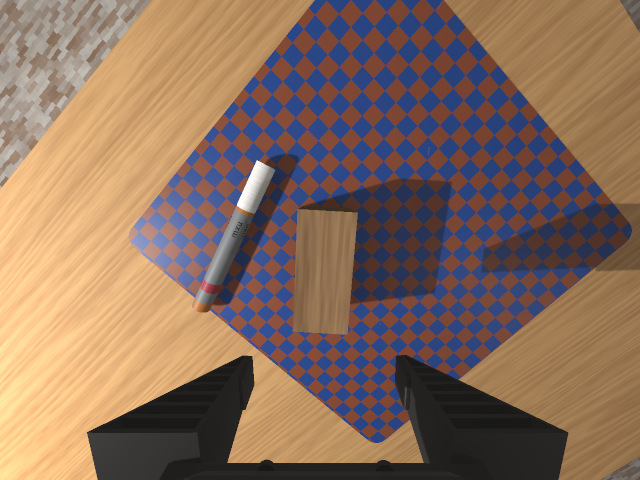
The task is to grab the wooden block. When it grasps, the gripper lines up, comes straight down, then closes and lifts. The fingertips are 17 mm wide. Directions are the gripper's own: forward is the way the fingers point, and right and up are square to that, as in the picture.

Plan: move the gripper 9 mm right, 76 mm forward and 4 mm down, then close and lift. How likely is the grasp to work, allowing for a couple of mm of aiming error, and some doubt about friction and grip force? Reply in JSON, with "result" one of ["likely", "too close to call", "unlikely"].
{"result": "likely"}
